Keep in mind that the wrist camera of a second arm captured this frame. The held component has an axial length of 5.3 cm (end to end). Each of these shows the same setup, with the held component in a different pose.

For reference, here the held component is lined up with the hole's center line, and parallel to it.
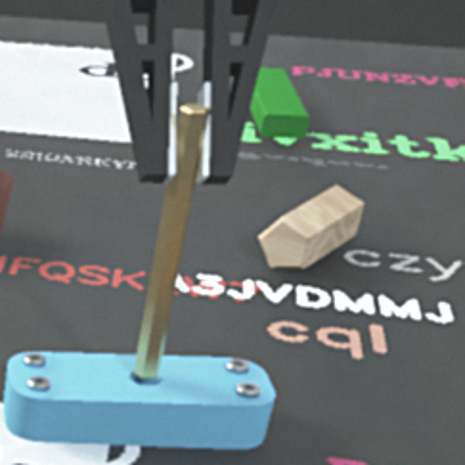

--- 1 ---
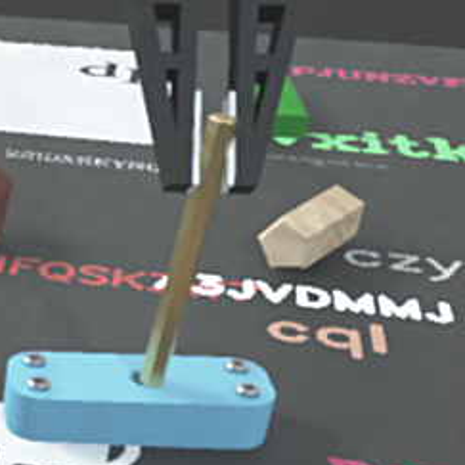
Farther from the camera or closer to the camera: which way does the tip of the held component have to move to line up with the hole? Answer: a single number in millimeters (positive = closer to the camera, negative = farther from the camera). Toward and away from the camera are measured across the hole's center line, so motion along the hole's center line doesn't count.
-2.3
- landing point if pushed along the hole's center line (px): (151, 384)

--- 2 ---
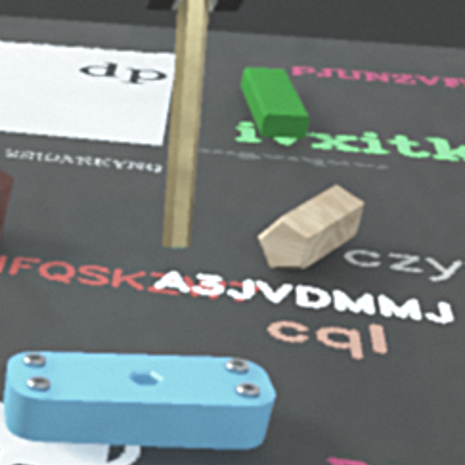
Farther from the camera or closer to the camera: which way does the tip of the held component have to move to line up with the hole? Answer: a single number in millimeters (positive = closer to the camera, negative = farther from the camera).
-4.6
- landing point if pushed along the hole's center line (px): (149, 389)

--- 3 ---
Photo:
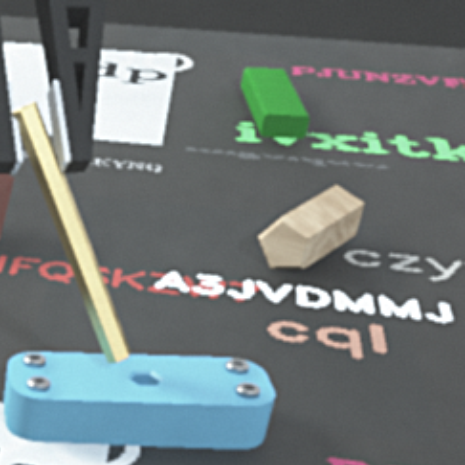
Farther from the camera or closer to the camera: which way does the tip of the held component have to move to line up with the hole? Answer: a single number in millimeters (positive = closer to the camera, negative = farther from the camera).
1.0
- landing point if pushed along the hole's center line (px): (117, 371)

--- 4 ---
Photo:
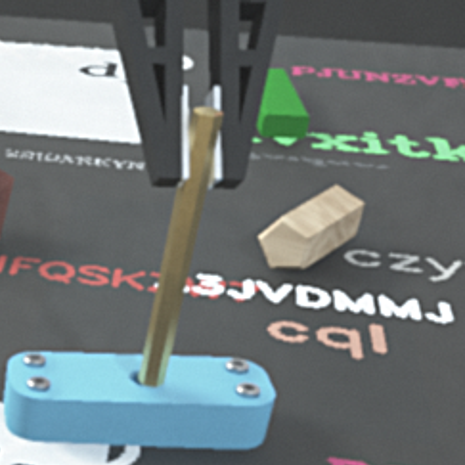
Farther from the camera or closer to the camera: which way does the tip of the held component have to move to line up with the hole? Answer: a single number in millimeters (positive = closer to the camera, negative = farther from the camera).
-4.1
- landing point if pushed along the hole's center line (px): (149, 388)

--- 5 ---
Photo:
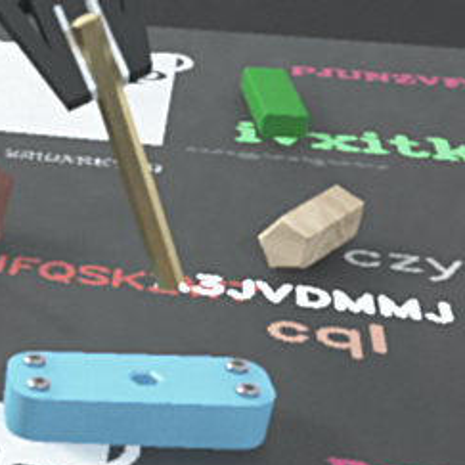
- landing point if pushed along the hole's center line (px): (153, 377)

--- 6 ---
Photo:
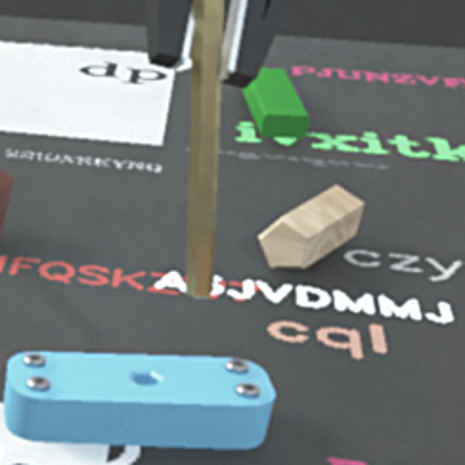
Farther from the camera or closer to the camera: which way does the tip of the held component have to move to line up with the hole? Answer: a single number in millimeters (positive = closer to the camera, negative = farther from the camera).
-0.5
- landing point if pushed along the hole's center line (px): (181, 384)

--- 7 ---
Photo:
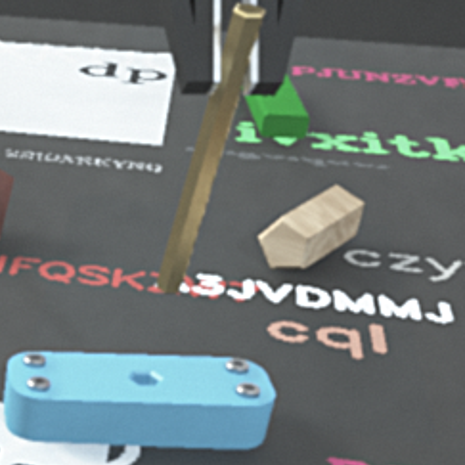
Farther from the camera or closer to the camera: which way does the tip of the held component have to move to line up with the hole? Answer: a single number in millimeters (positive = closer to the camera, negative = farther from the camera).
-1.6
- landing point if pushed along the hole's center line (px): (150, 382)
